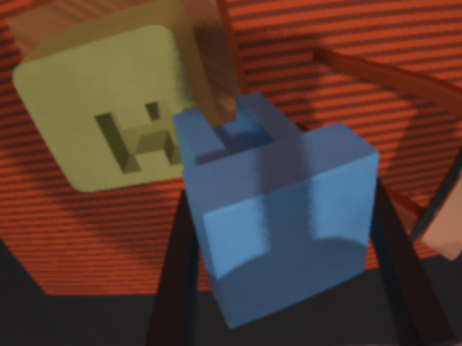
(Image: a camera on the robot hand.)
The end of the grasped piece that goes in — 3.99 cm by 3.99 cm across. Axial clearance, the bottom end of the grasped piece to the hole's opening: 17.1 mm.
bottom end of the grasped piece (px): [221, 140]
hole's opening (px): [142, 139]
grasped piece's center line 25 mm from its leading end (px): [241, 169]
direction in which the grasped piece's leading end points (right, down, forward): [-0.37, -0.43, 0.82]
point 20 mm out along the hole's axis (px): [135, 164]
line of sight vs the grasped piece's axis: 34°
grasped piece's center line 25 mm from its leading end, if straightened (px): [219, 177]
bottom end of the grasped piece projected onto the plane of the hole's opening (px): [222, 120]

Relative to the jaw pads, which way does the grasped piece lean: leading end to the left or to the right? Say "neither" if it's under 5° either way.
left

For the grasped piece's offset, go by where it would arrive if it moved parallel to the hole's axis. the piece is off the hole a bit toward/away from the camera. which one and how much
toward, 21.0 mm

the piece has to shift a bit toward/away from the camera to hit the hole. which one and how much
away, 21.0 mm

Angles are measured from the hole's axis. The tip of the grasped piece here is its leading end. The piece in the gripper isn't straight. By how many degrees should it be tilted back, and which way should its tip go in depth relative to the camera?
12°, tip toward the camera

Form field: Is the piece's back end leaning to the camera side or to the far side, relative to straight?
The back end leans 12° to the camera side.

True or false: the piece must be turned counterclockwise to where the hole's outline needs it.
True

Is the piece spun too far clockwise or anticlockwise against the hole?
clockwise

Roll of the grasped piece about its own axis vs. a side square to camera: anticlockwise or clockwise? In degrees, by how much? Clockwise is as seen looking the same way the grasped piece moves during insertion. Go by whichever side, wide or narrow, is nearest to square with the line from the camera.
23° clockwise

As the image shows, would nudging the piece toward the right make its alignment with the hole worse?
Yes

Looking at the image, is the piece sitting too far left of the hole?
No

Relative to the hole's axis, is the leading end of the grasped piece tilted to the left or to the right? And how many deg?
19° left

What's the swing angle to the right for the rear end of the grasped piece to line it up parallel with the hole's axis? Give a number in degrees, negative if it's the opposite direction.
-19
